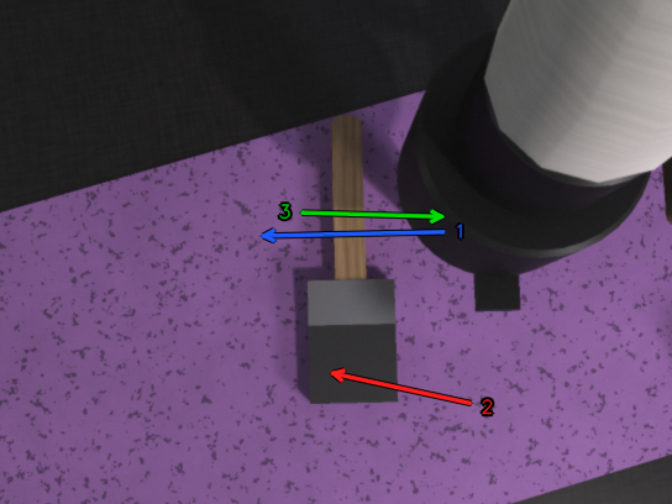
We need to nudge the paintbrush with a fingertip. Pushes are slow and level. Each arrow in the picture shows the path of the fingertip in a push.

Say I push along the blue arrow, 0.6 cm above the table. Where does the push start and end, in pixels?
From [443, 231] to [263, 235]

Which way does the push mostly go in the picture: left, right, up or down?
left

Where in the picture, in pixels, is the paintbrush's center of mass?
[350, 288]

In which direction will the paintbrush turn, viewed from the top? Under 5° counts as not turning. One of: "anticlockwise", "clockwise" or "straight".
anticlockwise
